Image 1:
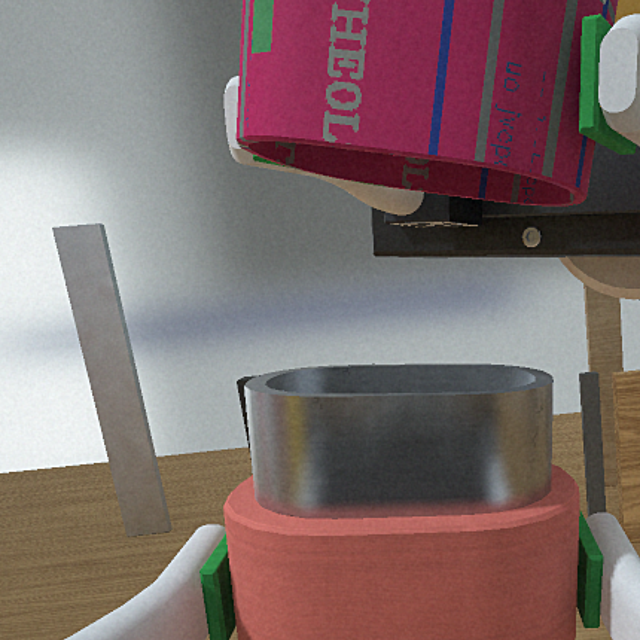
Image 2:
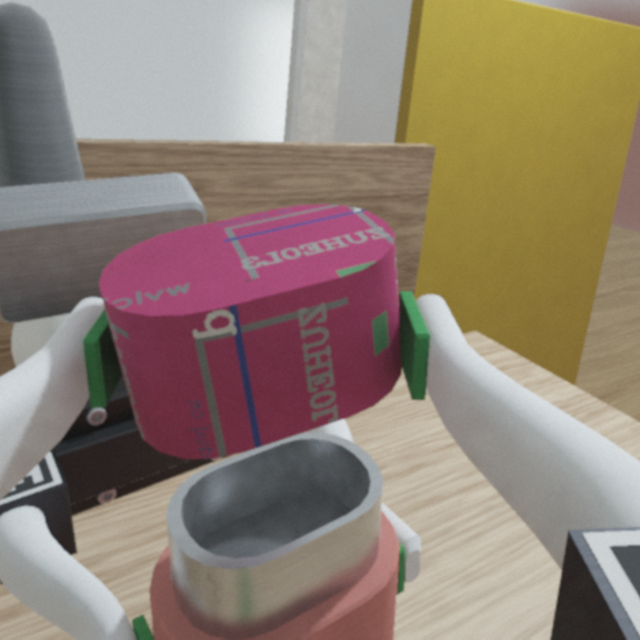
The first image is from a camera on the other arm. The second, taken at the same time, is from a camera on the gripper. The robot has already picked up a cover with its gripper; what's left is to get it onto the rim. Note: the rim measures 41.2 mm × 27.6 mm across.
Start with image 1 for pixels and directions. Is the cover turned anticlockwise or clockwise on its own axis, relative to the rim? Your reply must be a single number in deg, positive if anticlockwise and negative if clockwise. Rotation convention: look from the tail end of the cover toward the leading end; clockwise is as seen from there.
-13
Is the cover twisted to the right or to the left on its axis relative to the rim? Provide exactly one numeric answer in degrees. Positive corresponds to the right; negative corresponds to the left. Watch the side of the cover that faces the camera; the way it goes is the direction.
-13
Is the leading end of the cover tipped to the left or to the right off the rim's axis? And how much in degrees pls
8° left
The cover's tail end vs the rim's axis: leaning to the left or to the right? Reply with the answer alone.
right
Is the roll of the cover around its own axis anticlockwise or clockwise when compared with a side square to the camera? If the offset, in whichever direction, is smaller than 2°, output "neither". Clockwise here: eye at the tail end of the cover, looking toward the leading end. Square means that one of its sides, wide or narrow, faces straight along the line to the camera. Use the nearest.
clockwise
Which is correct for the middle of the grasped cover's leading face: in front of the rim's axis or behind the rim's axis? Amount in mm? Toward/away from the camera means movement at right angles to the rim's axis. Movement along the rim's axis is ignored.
2.3 mm behind
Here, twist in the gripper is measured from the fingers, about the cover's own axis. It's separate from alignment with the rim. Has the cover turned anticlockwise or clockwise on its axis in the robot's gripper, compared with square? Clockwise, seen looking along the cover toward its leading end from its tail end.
anticlockwise
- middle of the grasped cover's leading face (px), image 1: (416,176)
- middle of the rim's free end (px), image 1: (403,377)
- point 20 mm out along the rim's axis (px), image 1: (398,225)
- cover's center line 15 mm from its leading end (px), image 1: (429,52)
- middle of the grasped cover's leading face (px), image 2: (272,378)
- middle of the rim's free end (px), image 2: (279,490)
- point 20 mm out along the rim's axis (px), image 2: (278,399)
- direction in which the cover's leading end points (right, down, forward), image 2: [0.08, 0.92, 0.39]
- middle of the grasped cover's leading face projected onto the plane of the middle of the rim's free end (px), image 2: (274,503)
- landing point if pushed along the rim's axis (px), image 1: (422,374)
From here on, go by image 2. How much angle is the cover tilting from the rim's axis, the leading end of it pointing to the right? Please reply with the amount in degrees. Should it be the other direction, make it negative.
7
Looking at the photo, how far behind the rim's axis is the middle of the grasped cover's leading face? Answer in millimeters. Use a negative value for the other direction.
-3.3
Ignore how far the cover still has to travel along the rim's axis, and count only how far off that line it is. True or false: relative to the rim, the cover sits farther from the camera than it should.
False
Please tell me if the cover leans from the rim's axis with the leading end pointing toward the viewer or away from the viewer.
away
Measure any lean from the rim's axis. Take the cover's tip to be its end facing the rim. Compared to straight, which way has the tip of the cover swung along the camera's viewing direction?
Away from the camera
